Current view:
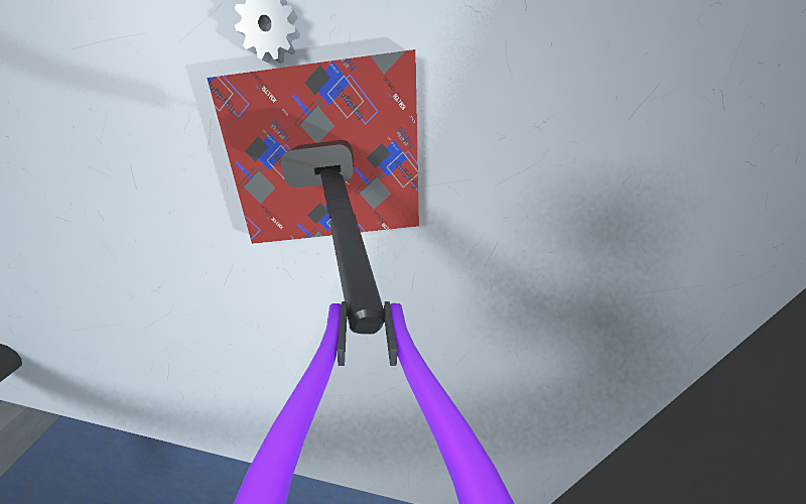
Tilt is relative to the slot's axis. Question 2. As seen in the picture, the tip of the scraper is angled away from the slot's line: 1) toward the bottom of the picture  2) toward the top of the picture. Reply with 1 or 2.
2

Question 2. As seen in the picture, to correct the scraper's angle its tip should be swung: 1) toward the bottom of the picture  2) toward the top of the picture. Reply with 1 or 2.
1

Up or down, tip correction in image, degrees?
Down 15°

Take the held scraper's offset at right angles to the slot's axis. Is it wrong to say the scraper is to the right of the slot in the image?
No

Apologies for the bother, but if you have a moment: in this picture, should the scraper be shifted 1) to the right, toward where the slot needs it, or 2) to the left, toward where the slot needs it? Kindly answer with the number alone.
2

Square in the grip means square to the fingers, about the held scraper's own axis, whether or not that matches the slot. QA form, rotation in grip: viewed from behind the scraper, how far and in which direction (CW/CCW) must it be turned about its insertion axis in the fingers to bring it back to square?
15° CCW

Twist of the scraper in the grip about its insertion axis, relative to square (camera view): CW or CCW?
CW

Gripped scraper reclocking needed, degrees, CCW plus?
+15°

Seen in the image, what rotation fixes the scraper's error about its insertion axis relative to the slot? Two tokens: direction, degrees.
anticlockwise 20

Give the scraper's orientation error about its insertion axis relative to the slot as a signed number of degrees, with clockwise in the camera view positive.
20°

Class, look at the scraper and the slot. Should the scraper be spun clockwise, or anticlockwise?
anticlockwise

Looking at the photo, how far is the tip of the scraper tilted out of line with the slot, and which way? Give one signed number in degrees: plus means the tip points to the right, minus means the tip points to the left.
-9°

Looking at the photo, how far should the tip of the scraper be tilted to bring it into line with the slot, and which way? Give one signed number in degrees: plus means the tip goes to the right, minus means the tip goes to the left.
9°

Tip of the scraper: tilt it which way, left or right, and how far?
9° to the right
